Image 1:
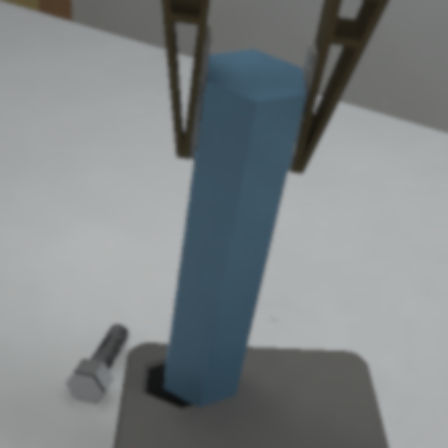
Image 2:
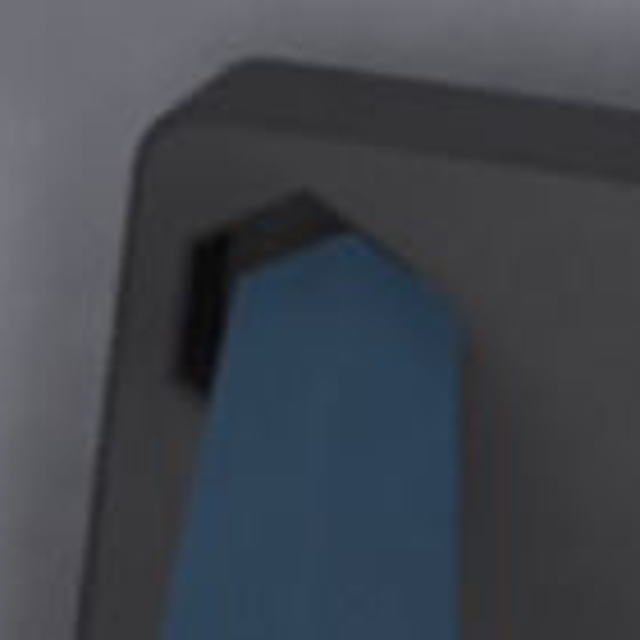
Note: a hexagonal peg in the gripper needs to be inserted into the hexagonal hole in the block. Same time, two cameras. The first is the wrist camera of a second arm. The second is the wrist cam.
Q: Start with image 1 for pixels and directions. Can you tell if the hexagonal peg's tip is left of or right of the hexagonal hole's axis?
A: right

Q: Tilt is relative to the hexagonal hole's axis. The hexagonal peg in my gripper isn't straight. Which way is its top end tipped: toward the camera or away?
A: Toward the camera.

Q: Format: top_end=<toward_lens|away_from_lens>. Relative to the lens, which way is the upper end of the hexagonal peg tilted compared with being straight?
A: top_end=toward_lens

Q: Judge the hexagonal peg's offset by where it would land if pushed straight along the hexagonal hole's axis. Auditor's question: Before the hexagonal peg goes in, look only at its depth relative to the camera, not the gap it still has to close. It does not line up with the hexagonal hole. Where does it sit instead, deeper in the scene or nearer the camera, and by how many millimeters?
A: Nearer the camera, 1 mm
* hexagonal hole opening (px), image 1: [183, 379]
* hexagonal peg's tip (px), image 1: [200, 376]
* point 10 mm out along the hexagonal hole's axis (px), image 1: [184, 349]
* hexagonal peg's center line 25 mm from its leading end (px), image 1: [213, 307]
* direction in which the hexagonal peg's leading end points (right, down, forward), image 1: [-0.14, 0.71, 0.69]
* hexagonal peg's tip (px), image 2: [339, 353]
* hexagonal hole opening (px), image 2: [291, 329]
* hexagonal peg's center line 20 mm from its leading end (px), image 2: [328, 451]
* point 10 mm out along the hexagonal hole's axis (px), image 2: [276, 353]
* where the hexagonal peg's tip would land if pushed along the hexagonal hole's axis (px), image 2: [341, 348]
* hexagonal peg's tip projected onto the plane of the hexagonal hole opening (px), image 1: [200, 382]

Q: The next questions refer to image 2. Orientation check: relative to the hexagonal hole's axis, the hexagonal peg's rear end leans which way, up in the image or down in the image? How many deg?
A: 10° down

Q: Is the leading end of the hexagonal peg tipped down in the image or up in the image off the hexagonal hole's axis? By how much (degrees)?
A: 10° up
